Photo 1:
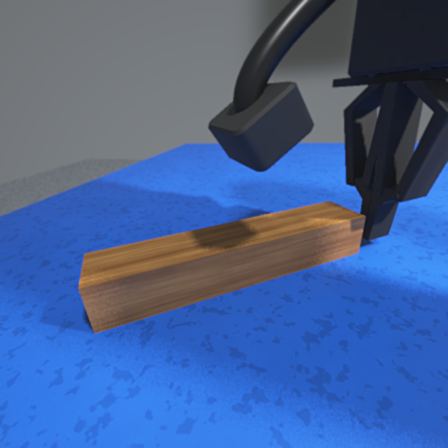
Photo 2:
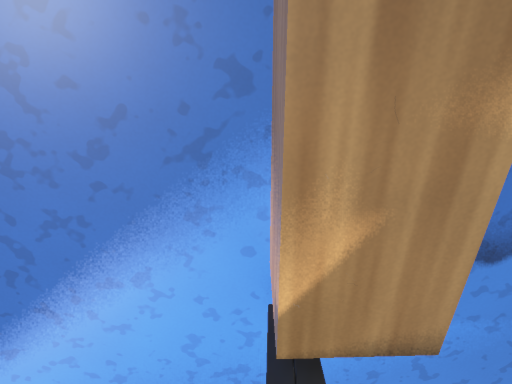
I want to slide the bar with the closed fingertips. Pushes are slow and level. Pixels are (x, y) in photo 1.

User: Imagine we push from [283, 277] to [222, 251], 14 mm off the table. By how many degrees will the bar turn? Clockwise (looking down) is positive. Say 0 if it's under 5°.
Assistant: 0
